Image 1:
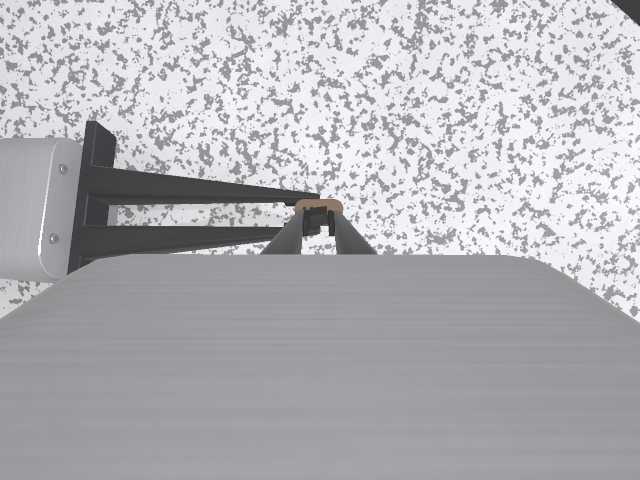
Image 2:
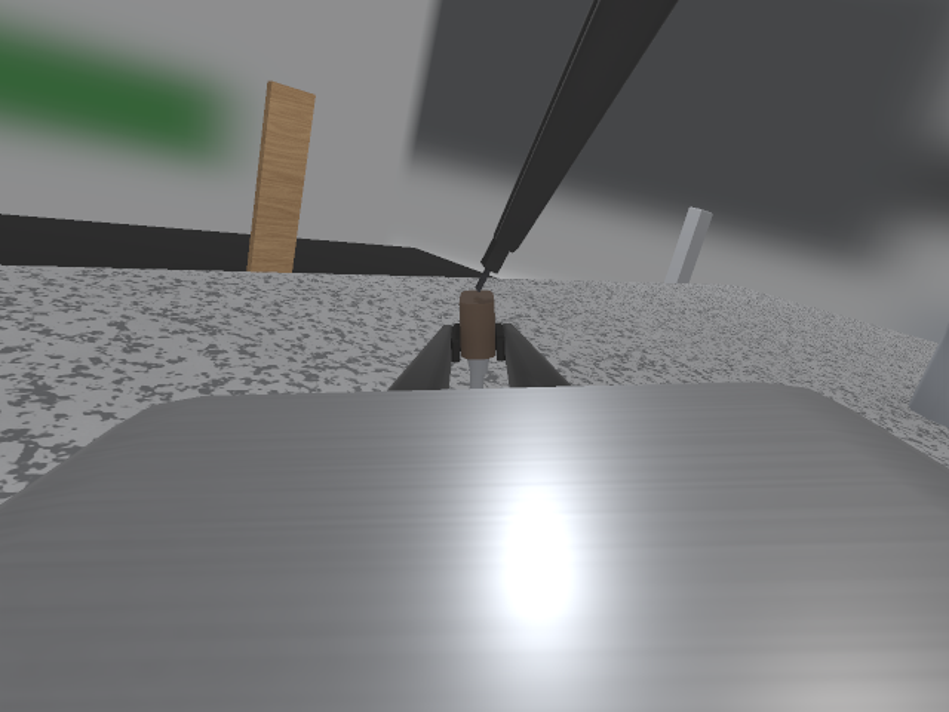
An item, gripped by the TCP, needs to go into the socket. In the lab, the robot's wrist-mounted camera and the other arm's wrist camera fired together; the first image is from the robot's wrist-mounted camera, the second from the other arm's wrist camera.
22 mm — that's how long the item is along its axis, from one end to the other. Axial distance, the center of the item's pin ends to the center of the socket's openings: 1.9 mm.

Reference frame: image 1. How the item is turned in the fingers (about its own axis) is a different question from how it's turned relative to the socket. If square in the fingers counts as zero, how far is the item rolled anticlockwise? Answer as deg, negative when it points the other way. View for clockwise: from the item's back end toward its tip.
7
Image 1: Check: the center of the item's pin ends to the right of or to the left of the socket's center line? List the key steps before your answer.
Tip at (318, 207), socket at (307, 208)
Gap along the axis ≈ 1.9 mm
Pushed straight in, it lands at (318, 208)
Its miss has a component of 10.8 px to the right
Scale that way ≈ 2.04 px/mm
Offset = 10.8 / 2.04 = 5.3 mm
=> right
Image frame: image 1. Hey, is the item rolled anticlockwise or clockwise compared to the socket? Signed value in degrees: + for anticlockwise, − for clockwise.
7
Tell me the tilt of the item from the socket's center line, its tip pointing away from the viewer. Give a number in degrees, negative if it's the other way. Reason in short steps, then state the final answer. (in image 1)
Tip at (318, 207)
20 mm back along its center line: (318, 218)
If it were straight, that would be at (318, 195)
The difference has a component of 21.6 px toward the viewer
At about 2.23 px/mm, that's 21.6 / 2.23 = 9.7 mm
Its back end leans asin(9.7 / 20) = 29° that way, so its tip points away from the viewer
=> 29
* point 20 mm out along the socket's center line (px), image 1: (306, 196)
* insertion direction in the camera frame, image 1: [0.00, 0.18, 0.98]
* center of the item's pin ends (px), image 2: (477, 290)
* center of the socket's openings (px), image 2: (476, 299)
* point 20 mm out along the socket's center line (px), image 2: (474, 228)
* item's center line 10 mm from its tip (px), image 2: (493, 259)
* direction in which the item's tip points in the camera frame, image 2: [-0.46, 0.85, 0.24]
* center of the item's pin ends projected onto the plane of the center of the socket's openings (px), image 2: (477, 296)
